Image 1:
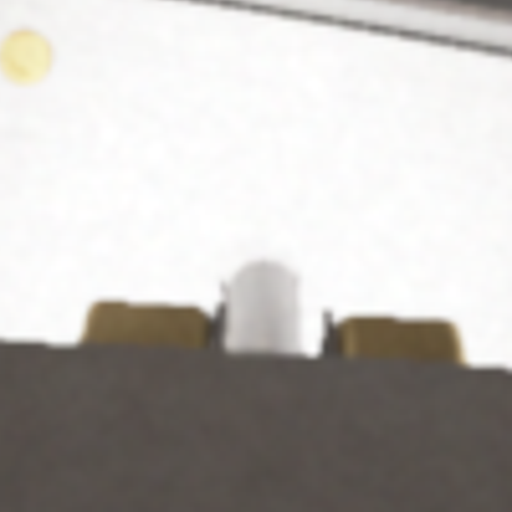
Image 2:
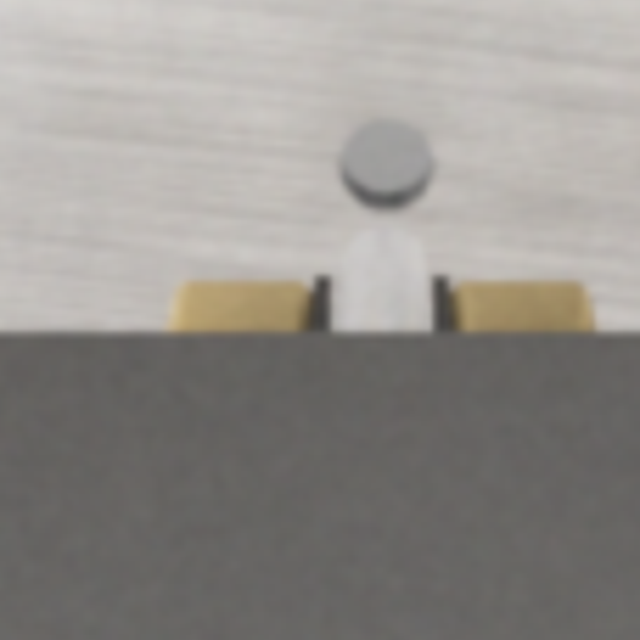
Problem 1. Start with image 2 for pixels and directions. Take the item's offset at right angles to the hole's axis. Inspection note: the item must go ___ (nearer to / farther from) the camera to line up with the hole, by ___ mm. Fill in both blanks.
Nearer to, 3 mm
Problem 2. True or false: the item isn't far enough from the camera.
False
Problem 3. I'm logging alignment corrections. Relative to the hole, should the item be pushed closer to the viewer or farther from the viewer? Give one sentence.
It should be pushed closer to the viewer.
